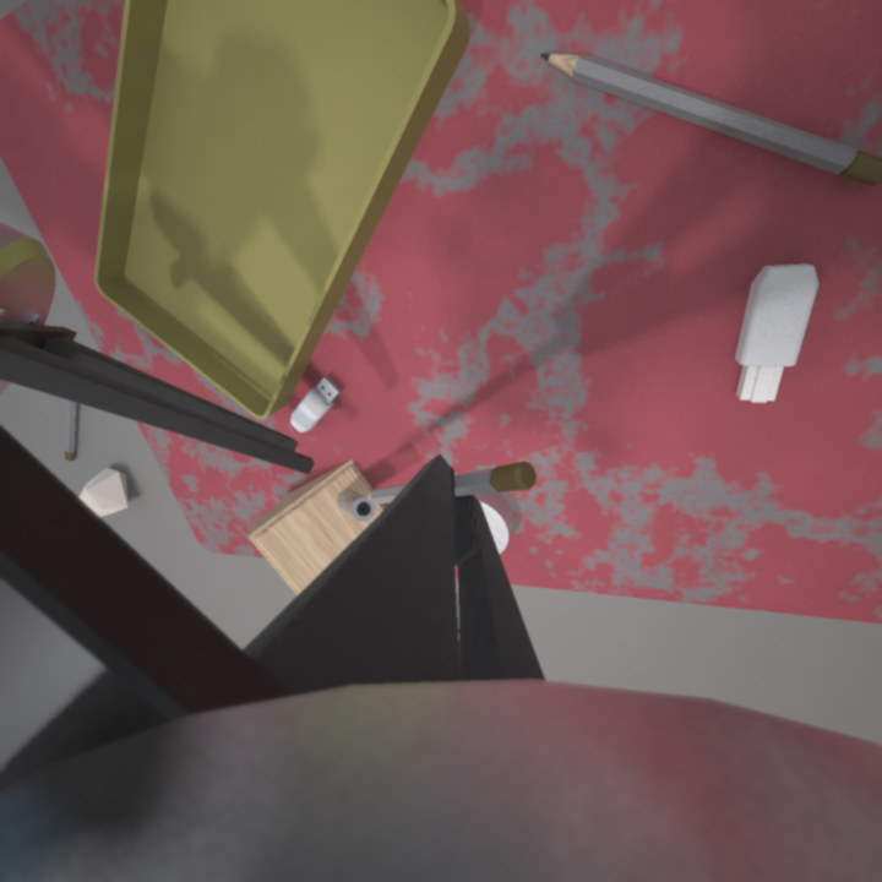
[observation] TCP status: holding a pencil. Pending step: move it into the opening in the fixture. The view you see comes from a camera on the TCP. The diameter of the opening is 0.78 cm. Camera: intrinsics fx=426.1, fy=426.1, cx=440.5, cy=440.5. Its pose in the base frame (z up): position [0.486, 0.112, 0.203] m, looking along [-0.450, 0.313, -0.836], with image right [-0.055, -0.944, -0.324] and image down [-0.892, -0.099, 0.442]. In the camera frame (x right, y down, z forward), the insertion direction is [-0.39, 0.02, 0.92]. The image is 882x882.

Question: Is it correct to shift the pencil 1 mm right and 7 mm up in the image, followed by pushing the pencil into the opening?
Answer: Not yet. That move goes the wrong way. Swing the pencil's tail end 6 degrees left and 8 degrees down in the image, pivoting on its leading end. Move the pencil 1 mm right and 7 mm down in the image. Then push it straight in.

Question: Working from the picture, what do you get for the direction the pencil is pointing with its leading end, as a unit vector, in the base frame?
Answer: [-0.50, 0.71, -0.49]

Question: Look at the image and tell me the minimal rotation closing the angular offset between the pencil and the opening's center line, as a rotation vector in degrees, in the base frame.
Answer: [-7, -7, -2]

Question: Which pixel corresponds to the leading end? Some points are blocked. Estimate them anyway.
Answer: (367, 497)

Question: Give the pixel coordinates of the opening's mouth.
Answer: (363, 509)

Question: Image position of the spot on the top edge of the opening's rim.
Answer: (364, 501)

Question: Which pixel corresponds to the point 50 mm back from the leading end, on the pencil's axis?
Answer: (410, 491)

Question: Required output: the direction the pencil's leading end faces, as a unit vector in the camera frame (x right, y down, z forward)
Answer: [-0.48, 0.16, 0.86]

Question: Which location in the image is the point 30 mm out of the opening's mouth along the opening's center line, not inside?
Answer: (378, 517)

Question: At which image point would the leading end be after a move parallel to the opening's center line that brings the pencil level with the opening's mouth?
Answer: (361, 495)
